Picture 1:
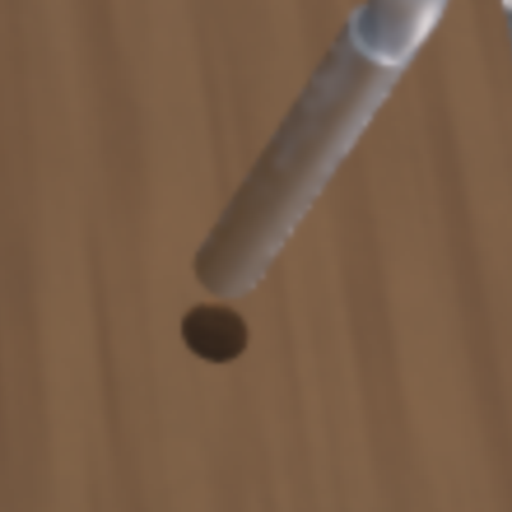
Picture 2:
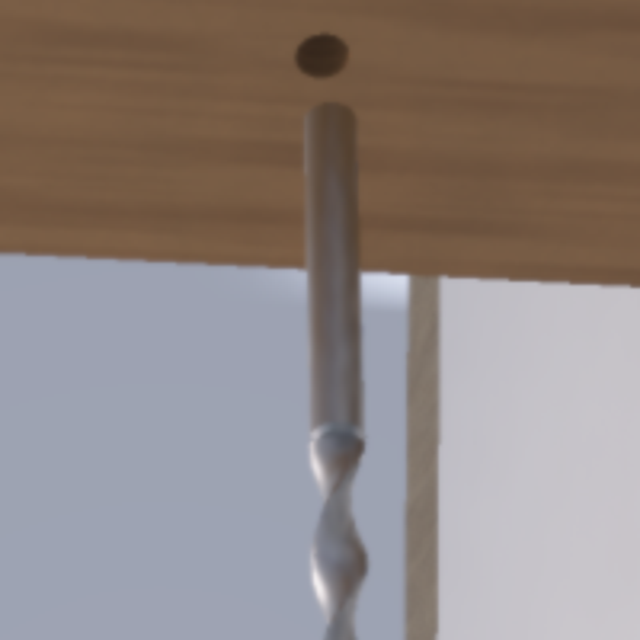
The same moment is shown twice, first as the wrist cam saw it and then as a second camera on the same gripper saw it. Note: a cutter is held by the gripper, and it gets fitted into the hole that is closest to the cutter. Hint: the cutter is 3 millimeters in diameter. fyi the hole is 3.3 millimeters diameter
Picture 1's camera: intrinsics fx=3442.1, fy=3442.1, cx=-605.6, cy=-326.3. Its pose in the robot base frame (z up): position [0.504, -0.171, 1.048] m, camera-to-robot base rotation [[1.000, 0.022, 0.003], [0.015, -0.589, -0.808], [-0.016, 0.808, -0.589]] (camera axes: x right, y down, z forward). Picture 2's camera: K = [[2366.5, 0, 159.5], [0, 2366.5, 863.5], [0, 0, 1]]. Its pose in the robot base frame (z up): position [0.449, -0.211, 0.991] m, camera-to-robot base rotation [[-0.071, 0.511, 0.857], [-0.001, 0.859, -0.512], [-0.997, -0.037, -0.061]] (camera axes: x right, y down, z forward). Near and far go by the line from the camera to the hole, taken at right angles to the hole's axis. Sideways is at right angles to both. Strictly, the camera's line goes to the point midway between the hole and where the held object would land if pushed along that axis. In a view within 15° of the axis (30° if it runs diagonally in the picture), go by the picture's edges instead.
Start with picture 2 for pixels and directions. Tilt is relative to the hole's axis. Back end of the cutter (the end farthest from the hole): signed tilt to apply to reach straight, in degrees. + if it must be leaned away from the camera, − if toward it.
-5°
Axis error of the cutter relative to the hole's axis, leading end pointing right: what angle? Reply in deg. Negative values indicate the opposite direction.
1
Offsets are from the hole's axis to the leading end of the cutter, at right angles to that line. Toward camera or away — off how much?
0.7 mm toward the camera.
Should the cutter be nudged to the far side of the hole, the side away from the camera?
Yes
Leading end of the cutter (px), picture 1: [223, 272]
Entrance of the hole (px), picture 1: [214, 331]
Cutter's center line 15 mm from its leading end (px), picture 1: [324, 121]
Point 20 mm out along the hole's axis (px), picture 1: [303, 133]
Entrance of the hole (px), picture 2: [322, 56]
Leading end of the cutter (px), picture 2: [330, 117]
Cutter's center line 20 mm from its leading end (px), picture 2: [336, 397]
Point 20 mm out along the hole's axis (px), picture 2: [335, 300]
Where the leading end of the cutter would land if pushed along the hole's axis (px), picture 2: [326, 46]
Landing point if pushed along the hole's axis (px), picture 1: [198, 329]
